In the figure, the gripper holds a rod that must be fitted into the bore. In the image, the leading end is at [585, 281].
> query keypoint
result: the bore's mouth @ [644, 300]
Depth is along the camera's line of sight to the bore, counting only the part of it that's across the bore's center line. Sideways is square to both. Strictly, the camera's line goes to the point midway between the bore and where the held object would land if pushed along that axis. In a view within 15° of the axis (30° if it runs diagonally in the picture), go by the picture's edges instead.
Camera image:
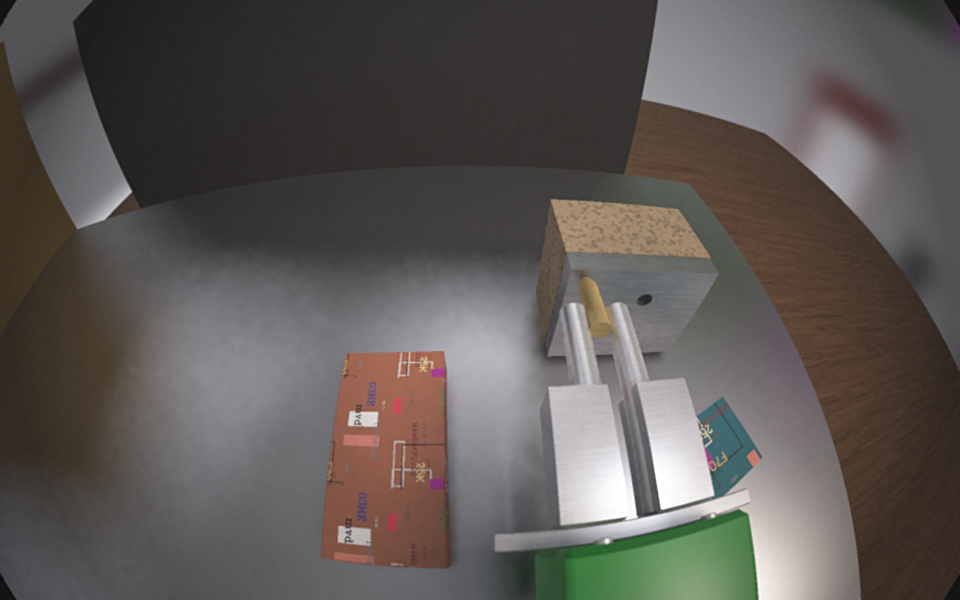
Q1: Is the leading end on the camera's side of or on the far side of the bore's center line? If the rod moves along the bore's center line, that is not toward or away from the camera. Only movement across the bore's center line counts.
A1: Camera's side
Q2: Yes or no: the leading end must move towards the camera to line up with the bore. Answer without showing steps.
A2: No
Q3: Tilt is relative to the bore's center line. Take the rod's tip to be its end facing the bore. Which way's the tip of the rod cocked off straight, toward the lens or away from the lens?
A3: Away
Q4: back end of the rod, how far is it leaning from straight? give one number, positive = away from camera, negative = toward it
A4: -10°
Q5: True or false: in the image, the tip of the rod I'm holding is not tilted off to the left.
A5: False
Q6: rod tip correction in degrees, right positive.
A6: 3
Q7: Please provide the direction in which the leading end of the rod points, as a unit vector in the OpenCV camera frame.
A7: [0.04, -0.62, 0.78]
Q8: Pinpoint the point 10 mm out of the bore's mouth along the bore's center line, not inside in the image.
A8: [650, 314]
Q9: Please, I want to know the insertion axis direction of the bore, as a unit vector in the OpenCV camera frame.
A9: [0.00, -0.75, 0.66]
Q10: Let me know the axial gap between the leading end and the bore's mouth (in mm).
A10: 2 mm
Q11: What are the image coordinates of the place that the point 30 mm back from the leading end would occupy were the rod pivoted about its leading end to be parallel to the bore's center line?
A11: [598, 332]
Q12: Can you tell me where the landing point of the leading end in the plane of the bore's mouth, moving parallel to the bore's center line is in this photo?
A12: [584, 279]
